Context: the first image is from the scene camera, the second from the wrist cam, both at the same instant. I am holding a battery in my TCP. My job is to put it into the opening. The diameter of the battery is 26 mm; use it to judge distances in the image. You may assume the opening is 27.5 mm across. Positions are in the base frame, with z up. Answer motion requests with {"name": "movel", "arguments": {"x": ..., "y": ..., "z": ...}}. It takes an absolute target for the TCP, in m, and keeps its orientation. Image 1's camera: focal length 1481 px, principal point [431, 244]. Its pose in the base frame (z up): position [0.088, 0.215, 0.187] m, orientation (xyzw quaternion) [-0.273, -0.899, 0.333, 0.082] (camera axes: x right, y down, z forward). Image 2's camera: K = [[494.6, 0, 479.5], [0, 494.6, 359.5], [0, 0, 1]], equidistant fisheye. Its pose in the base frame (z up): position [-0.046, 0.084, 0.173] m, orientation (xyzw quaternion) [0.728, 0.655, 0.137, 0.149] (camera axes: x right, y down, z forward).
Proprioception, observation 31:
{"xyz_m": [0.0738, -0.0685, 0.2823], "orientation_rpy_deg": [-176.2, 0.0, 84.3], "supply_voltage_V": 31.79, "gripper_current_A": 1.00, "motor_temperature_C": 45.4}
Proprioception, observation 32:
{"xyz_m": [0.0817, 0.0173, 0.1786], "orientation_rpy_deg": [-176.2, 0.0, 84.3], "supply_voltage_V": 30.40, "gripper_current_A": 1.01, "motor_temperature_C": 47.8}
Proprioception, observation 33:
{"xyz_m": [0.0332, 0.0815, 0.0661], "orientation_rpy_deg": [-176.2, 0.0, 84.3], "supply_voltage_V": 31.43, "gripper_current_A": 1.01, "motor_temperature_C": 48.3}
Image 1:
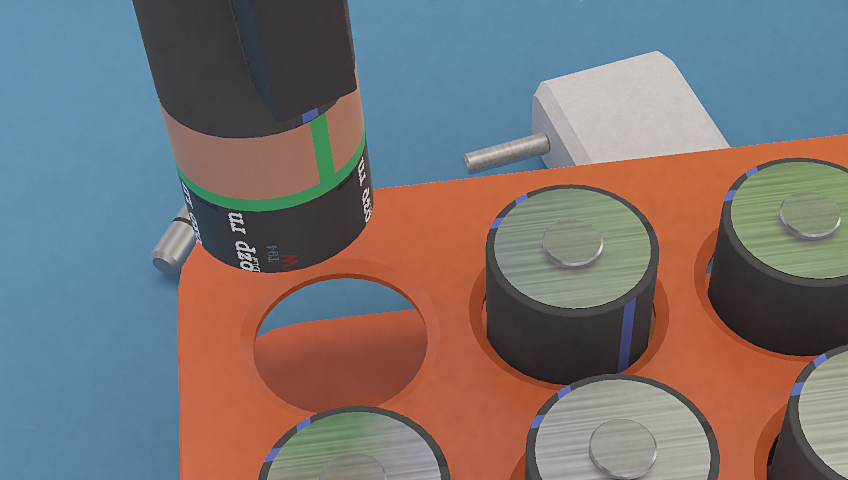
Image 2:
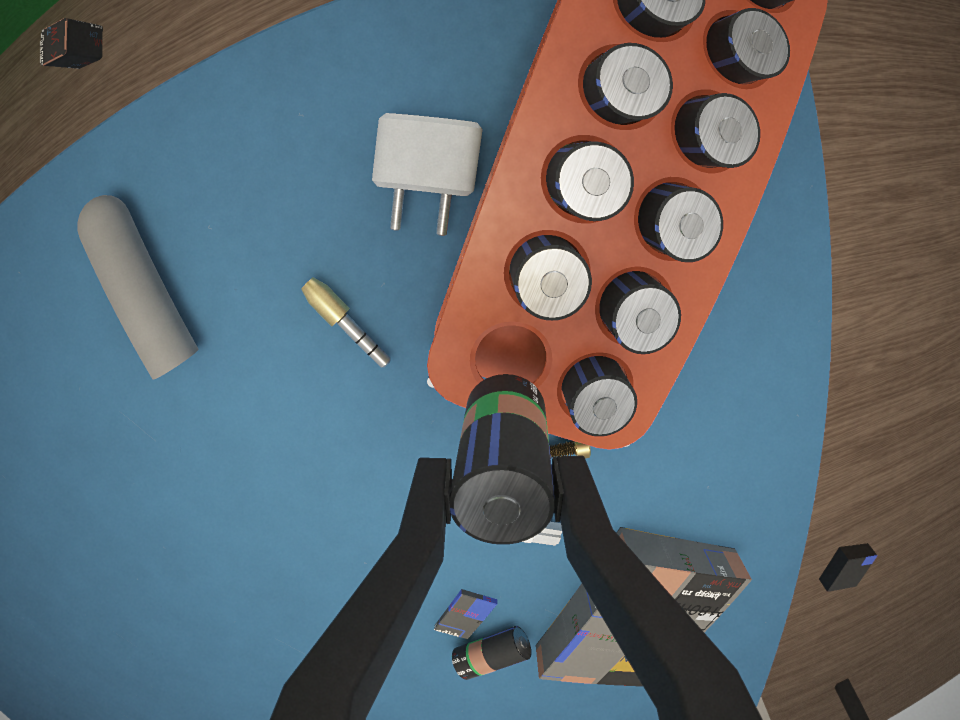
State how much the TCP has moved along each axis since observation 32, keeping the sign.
[-0.0485, 0.0642, -0.1125]
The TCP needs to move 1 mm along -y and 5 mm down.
{"name": "movel", "arguments": {"x": 0.0332, "y": 0.0805, "z": 0.0611}}
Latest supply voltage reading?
31.43 V
